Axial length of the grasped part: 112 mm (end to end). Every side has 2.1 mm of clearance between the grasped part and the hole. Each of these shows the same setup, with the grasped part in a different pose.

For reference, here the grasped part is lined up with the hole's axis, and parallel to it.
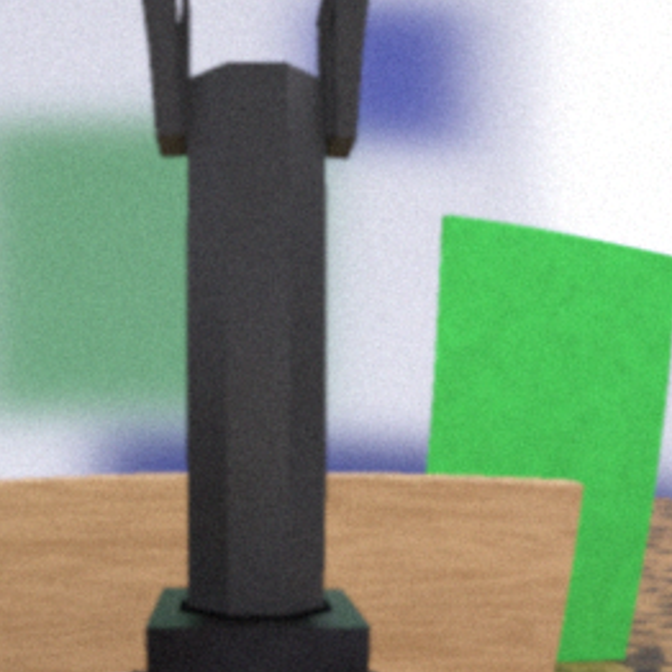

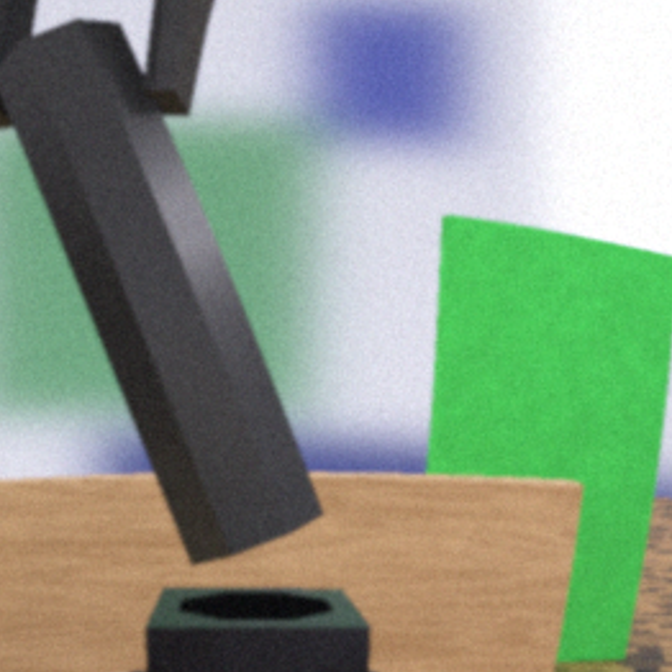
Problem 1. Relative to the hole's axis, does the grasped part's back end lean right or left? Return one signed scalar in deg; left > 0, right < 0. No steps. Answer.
21
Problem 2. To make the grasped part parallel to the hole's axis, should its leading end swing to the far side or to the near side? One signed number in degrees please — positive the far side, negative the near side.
-2
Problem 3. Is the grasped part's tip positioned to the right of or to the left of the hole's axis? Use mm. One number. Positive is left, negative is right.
0
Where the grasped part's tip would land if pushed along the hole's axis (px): [255, 609]

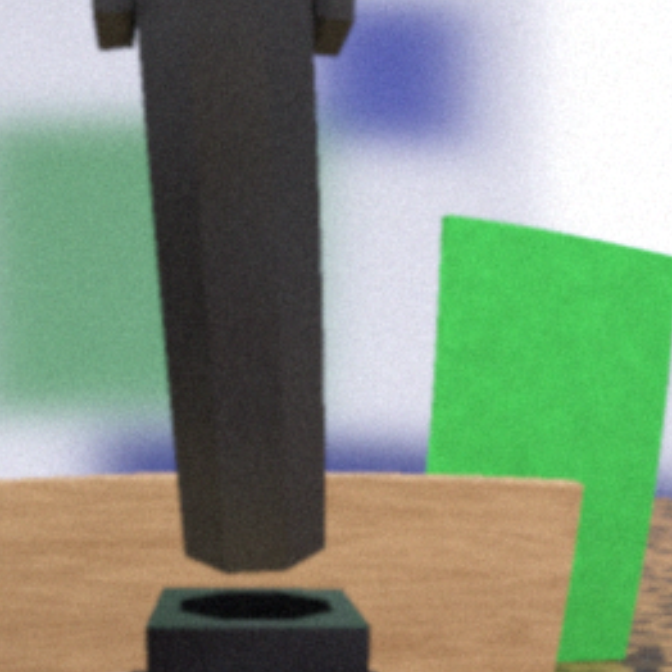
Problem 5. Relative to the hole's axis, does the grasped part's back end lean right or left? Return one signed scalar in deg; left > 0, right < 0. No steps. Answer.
3
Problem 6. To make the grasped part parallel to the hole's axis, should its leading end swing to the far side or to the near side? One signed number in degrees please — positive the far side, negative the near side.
-21
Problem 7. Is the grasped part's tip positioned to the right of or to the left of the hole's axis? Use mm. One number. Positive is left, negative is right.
0
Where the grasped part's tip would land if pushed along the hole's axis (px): [253, 609]

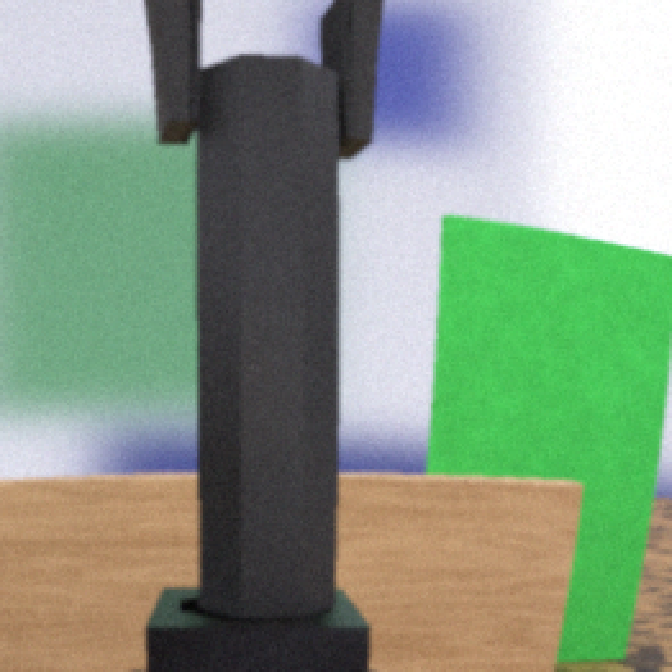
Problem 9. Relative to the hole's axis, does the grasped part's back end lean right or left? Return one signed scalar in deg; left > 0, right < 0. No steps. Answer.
0
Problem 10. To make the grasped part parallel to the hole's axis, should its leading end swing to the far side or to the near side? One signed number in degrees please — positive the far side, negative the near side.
-3
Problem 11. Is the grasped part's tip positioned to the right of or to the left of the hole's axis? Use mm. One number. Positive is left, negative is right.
-2
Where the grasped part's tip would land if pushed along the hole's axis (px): [265, 604]

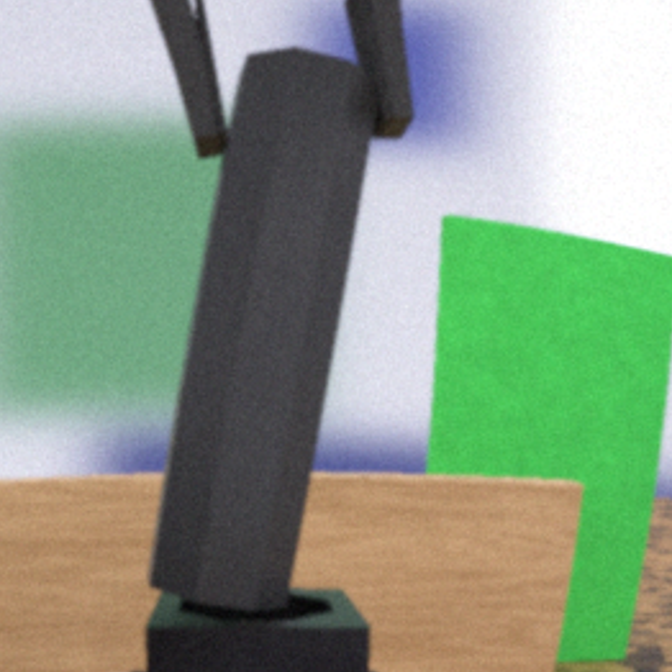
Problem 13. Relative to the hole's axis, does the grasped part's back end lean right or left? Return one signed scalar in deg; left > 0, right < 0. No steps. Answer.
-10
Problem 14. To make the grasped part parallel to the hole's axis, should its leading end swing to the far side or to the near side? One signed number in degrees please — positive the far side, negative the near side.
0
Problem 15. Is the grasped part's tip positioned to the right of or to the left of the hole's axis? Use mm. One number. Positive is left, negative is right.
8
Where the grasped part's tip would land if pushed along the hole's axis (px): [215, 608]

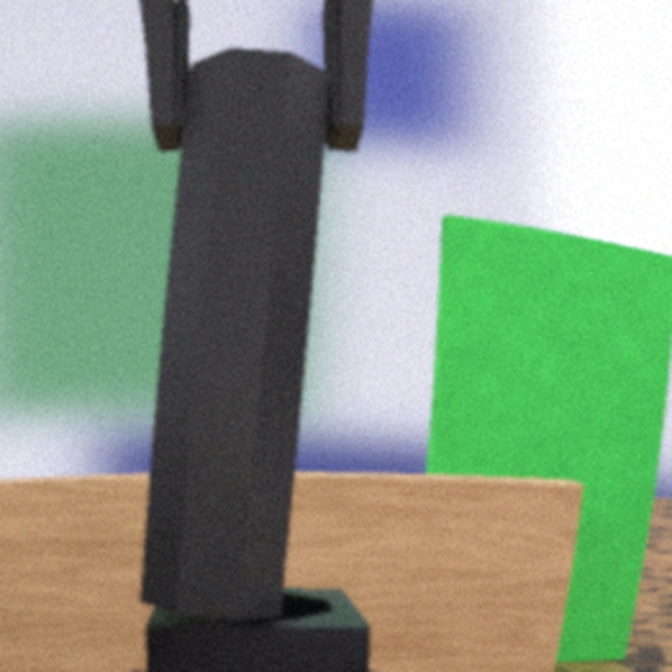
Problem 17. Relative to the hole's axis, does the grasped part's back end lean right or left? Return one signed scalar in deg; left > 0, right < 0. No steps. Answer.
-5
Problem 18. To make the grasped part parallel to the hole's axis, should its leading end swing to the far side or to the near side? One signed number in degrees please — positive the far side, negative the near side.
1
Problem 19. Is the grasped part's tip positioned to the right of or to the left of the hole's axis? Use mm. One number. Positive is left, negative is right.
9
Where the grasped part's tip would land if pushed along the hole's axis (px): [211, 610]

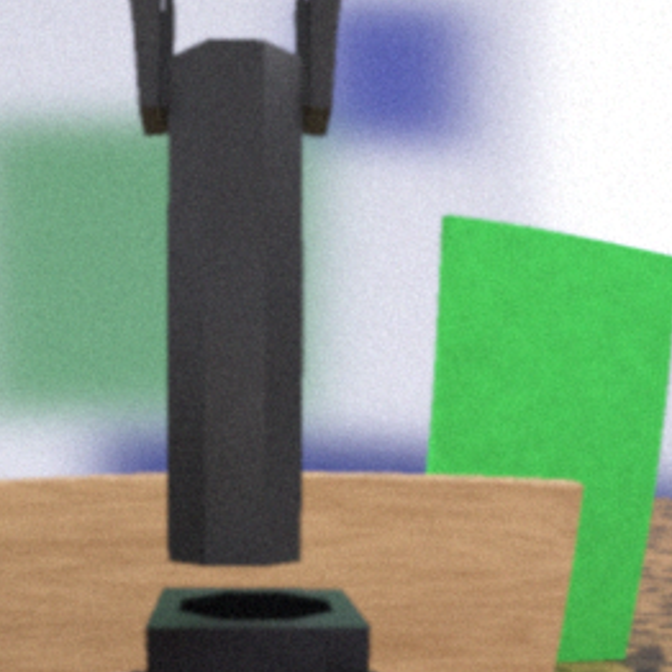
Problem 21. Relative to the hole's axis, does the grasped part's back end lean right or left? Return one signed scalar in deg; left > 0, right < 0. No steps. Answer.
0
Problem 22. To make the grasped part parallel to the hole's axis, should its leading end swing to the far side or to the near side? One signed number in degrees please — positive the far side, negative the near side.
0
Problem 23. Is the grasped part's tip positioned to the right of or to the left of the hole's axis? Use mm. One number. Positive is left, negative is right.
5
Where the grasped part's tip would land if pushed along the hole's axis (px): [234, 600]

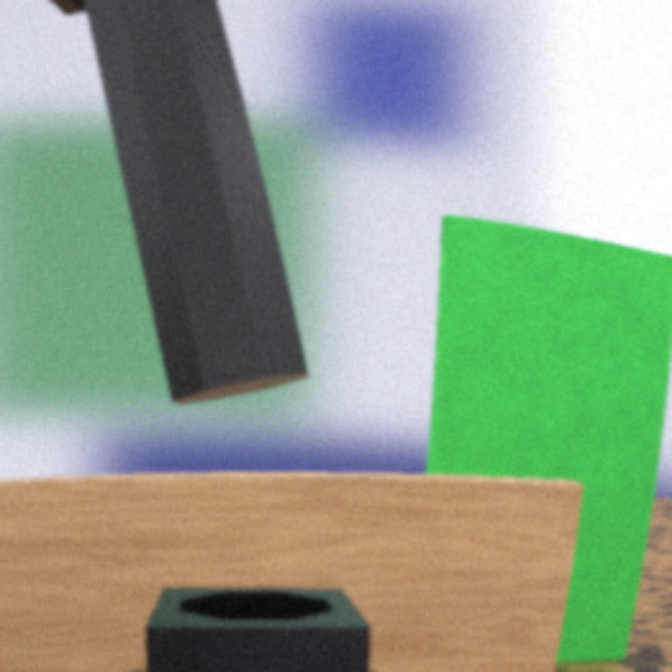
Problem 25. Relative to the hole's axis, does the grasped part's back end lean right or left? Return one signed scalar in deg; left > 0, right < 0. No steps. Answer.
12
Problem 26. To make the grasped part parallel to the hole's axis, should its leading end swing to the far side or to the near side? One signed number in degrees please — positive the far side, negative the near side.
1
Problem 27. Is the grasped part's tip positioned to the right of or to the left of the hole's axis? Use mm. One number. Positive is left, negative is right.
3
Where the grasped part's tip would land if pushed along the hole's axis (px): [241, 604]
